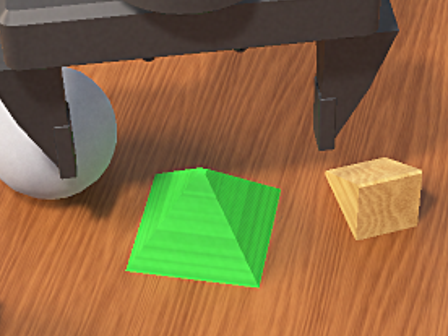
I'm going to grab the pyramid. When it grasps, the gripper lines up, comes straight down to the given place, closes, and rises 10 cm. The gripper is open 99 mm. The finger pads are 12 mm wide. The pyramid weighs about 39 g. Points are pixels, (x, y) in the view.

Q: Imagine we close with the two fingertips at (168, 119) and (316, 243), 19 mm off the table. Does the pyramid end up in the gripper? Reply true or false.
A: false
